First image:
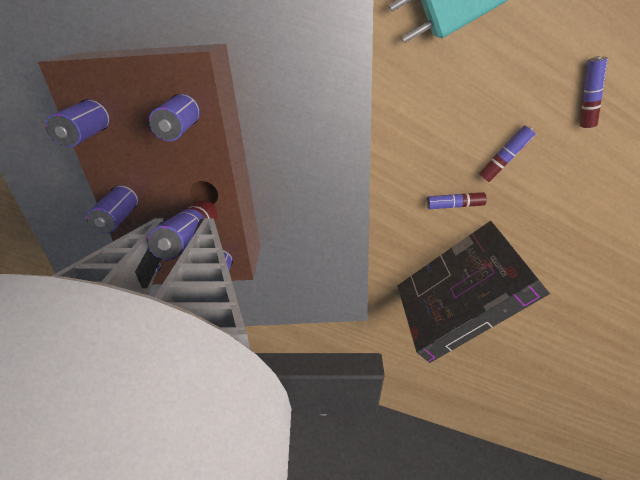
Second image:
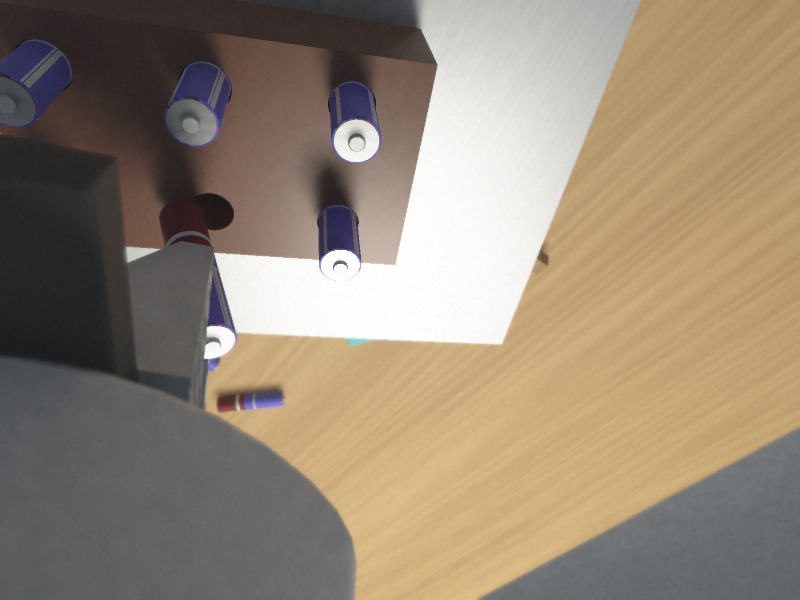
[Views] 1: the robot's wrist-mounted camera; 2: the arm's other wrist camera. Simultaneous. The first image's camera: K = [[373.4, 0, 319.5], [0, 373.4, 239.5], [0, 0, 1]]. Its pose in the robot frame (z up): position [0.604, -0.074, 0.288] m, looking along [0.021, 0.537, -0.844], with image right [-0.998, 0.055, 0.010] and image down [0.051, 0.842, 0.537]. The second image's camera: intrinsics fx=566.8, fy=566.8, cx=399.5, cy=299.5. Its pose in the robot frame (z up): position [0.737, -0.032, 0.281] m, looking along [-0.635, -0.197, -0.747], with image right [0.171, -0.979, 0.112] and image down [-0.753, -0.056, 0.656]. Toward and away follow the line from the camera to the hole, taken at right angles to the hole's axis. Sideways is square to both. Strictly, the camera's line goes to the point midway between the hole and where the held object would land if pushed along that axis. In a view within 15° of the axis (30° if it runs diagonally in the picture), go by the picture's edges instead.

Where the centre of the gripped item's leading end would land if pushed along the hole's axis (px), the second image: (184, 208)
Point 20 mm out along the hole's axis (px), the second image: (199, 258)
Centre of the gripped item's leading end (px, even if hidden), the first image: (204, 213)
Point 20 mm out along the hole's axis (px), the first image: (190, 218)
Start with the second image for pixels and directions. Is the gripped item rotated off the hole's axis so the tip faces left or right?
Left
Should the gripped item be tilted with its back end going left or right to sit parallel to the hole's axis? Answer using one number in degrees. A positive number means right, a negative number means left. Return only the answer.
-17
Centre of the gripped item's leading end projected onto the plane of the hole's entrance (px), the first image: (207, 208)
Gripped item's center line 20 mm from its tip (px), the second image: (193, 267)
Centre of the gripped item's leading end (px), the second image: (181, 216)
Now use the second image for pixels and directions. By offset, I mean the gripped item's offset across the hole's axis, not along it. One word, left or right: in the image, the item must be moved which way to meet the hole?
right
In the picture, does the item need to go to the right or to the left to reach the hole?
It needs to go to the right.
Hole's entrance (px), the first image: (204, 193)
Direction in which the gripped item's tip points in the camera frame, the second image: [-0.38, -0.67, 0.63]
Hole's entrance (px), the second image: (211, 212)
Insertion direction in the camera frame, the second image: [-0.11, -0.66, 0.75]
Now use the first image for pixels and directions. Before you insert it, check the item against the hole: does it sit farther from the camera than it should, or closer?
Farther
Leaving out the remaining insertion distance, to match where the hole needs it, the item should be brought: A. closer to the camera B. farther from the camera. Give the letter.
A
